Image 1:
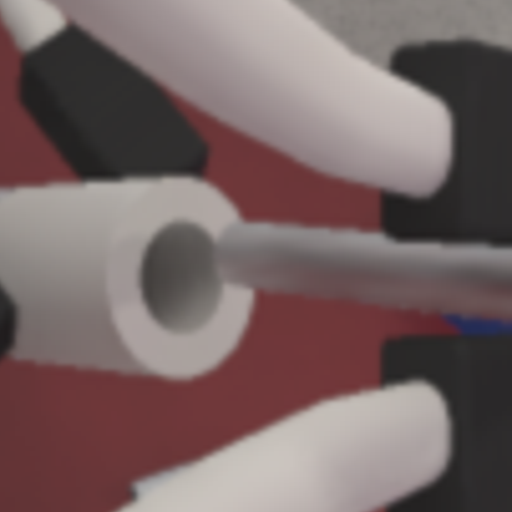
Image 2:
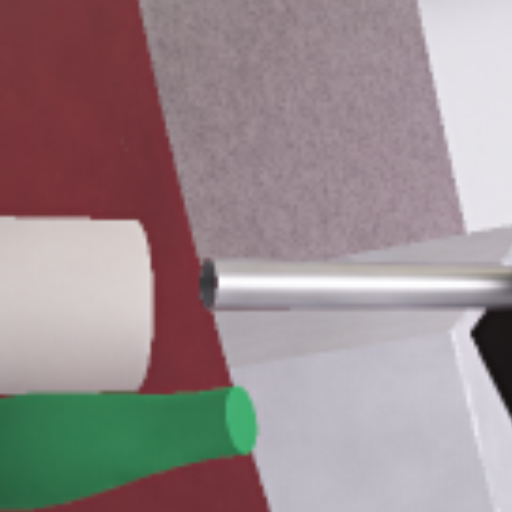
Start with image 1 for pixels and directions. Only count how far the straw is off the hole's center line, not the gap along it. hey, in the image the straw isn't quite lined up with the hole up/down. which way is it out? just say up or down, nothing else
up

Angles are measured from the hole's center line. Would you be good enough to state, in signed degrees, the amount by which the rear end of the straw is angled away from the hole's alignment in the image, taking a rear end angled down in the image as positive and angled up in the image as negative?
+3°

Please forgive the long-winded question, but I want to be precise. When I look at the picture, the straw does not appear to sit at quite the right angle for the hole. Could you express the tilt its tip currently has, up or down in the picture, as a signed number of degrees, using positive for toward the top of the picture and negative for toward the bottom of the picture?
+3°

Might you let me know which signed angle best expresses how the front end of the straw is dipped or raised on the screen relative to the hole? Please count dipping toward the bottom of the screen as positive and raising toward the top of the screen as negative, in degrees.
-3°

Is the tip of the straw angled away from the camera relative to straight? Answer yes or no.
no

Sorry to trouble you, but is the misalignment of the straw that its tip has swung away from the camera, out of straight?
No

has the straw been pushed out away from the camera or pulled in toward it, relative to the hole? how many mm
pushed out away from the camera, 1.2 mm

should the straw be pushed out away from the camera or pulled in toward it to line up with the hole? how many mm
pulled in toward the camera, 1.2 mm
